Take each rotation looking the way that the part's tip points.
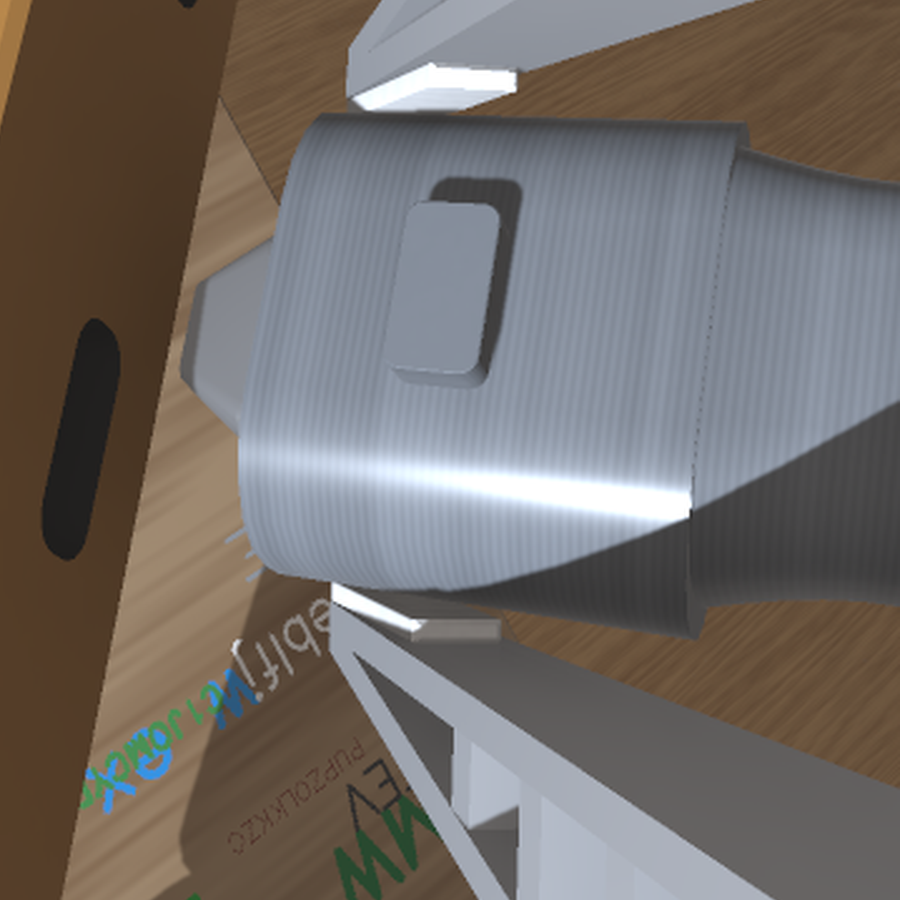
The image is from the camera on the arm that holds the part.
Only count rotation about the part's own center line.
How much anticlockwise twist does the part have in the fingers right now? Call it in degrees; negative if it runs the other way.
-17
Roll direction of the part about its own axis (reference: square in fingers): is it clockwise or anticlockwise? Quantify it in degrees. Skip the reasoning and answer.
17 degrees clockwise
